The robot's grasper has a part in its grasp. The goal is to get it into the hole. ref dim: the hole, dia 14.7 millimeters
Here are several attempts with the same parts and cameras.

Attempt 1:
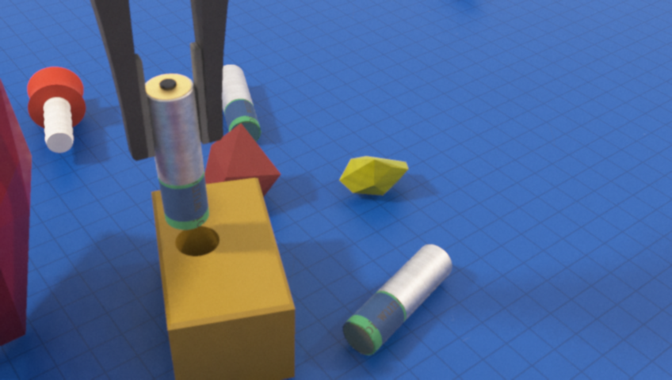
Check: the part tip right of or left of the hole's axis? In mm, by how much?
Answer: left, 2.4 mm
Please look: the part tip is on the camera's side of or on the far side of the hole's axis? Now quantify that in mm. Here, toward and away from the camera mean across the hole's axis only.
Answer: far side, 1.0 mm
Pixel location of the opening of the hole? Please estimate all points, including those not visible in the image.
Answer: x=197, y=240
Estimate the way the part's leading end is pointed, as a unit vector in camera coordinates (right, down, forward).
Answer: [-0.01, 0.76, 0.65]

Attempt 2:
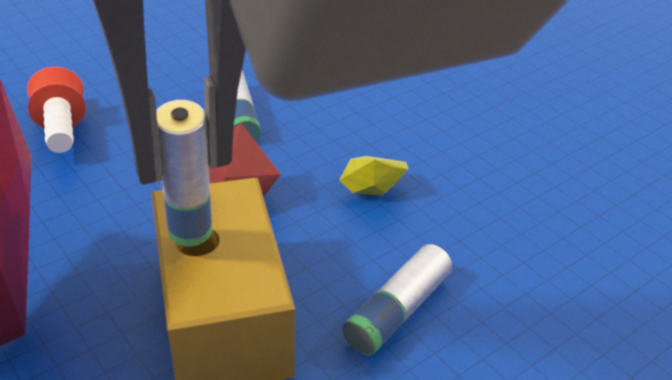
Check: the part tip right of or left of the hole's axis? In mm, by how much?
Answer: left, 2.0 mm
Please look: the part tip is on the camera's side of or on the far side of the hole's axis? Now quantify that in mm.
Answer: camera's side, 1.8 mm
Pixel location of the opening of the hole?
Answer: x=197, y=240
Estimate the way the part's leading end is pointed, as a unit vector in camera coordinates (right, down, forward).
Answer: [-0.07, 0.68, 0.73]

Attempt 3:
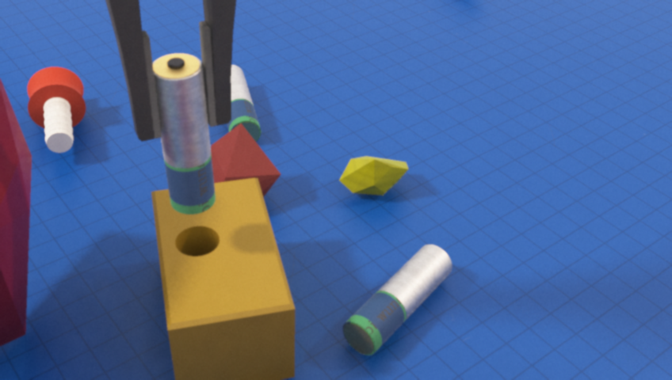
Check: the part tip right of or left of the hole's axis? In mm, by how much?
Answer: 0.0 mm
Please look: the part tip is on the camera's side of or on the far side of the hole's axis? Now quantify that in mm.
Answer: far side, 0.1 mm
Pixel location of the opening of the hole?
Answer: x=197, y=240
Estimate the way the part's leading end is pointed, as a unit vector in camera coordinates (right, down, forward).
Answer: [-0.02, 0.77, 0.64]

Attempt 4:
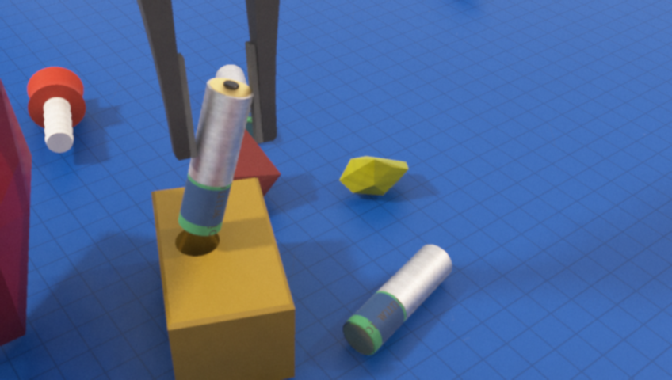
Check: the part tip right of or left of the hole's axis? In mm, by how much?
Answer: right, 1.2 mm
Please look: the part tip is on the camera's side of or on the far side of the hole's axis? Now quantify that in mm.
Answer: far side, 1.0 mm
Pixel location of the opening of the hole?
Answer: x=197, y=240
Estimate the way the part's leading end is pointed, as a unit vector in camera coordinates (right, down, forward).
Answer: [-0.26, 0.85, 0.45]

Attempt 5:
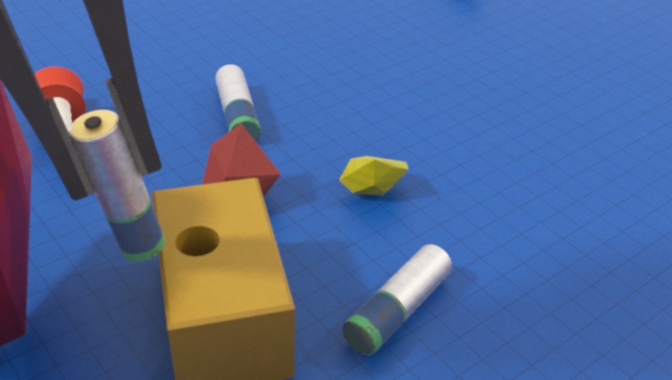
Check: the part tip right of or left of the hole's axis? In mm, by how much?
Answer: left, 17.4 mm
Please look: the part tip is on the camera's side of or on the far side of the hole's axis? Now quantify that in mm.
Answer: camera's side, 2.9 mm
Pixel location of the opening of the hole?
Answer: x=197, y=240
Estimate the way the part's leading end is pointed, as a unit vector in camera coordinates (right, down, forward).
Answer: [0.12, 0.74, 0.66]

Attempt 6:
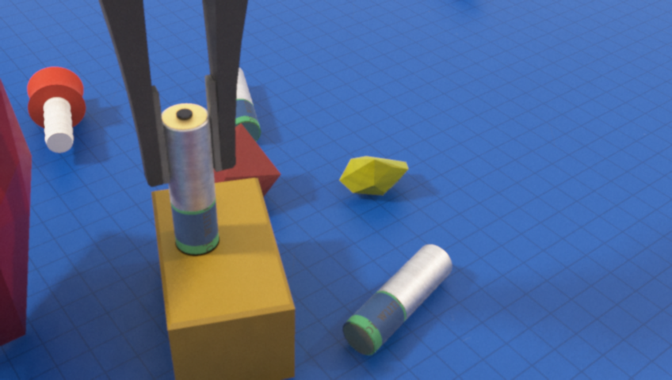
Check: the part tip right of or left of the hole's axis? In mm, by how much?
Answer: 0.0 mm
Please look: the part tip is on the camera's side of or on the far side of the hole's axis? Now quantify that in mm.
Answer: 0.0 mm
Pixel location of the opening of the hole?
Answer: x=197, y=240
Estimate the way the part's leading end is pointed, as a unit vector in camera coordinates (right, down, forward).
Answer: [-0.03, 0.77, 0.64]
